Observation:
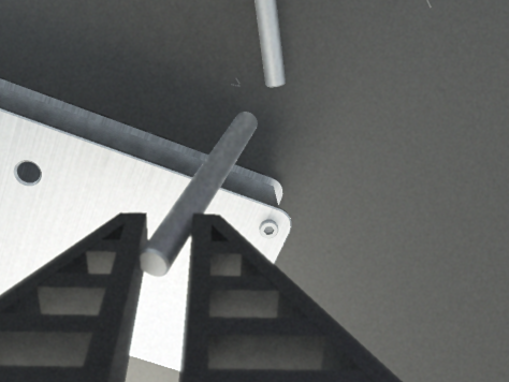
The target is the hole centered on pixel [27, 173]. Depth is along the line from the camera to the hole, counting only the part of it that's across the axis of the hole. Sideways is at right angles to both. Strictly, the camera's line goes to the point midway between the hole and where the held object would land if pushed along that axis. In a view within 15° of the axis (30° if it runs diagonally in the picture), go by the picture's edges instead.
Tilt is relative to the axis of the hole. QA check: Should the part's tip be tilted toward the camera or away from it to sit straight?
The tip should be tilted 15° away from the camera.
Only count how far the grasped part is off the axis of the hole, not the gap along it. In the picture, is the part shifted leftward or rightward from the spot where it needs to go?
It's shifted rightward.
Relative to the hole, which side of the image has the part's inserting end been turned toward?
Right
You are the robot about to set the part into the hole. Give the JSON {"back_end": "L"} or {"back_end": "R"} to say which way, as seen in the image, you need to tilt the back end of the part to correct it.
{"back_end": "R"}
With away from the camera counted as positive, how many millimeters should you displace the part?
33.0 mm
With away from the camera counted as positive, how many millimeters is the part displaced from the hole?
-33.0 mm
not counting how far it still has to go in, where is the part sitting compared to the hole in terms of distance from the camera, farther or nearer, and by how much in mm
nearer, 33.0 mm
